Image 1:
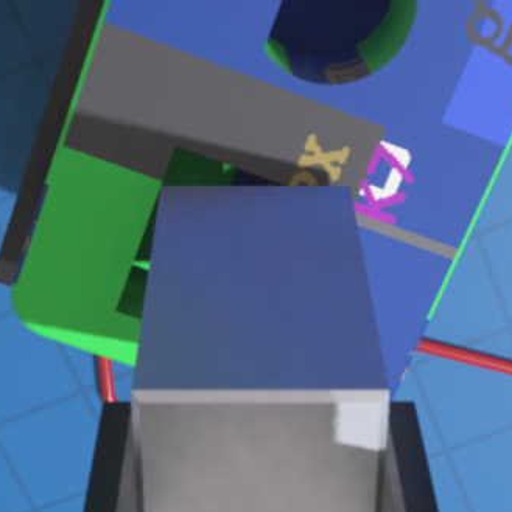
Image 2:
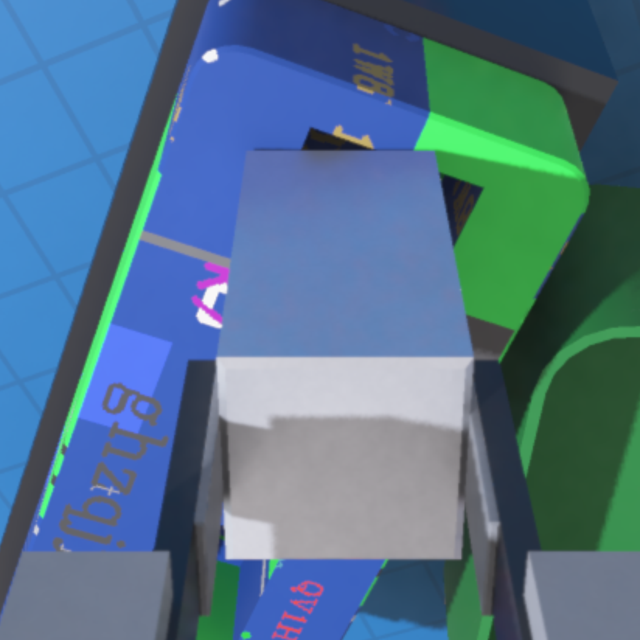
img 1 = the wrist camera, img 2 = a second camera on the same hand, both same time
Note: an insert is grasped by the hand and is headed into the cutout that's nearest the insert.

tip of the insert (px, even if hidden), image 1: (255, 269)
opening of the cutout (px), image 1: (230, 260)
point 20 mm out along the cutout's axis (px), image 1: (232, 304)
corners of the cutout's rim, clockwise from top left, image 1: (175, 145), (350, 208), (282, 368), (115, 311)
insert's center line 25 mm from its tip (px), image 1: (256, 343)
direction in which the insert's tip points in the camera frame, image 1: [0.00, -0.49, 0.87]
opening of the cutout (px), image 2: (363, 232)
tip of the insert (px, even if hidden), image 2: (340, 233)
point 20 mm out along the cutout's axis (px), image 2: (364, 302)
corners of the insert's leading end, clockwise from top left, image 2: (253, 154), (427, 154), (421, 308), (257, 308)
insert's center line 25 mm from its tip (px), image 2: (341, 308)
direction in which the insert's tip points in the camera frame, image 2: [0.00, -0.49, 0.87]
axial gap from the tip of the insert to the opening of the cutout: 1.8 mm
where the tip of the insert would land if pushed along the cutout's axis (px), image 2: (340, 228)
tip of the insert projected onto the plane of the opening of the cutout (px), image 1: (254, 265)

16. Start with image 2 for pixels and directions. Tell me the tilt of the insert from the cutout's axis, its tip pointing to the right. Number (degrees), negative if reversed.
-1

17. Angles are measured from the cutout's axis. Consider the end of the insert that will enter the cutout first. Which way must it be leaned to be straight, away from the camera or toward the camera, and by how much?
Toward the camera, 6°

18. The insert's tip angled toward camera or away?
away

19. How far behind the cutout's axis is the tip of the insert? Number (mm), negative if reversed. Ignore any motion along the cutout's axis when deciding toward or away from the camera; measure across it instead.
-0.9

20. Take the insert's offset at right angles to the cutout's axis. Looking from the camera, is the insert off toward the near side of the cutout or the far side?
Near side

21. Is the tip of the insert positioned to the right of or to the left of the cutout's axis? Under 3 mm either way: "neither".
left

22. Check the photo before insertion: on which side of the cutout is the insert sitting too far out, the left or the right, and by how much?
The left, 3.8 mm

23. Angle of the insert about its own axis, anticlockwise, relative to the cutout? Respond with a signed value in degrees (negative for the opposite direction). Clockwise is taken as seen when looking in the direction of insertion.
+21

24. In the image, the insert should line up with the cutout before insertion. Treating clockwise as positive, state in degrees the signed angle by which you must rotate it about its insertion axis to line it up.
+21°

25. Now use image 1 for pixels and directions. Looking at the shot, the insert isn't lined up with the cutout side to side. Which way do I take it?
Left

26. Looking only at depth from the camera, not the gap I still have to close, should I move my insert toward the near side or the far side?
Toward the near side.

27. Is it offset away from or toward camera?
Away
